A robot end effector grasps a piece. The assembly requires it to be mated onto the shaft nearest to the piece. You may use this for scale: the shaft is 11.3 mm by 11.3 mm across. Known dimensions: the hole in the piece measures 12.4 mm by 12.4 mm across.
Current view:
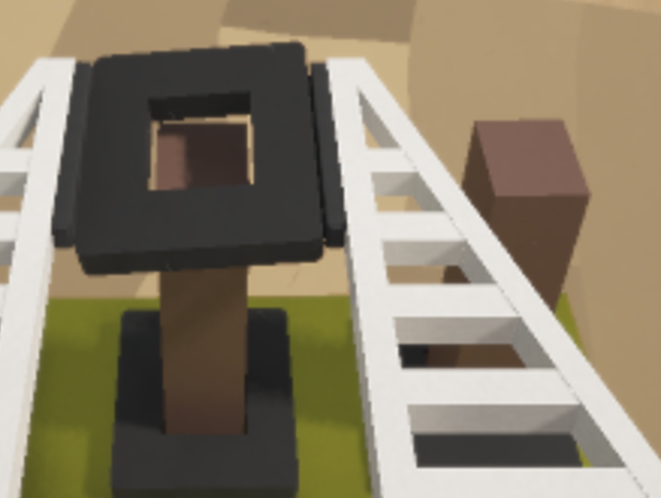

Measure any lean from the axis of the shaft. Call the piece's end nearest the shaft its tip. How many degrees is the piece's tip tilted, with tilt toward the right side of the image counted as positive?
6°
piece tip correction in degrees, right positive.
-6
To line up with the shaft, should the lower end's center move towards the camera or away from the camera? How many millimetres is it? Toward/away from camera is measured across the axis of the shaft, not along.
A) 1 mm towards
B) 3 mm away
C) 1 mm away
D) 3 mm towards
B
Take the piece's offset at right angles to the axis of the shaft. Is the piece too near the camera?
Yes
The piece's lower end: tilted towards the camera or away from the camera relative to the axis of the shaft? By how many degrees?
5° away
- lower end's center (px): (202, 162)
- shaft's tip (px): (202, 158)
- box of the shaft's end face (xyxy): [154, 122, 250, 198]
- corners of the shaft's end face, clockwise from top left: (158, 122), (247, 122), (250, 197), (154, 198)
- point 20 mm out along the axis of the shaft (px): (201, 41)
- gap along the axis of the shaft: 3 mm
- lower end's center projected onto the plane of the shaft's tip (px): (202, 182)
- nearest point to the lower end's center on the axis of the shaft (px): (202, 139)
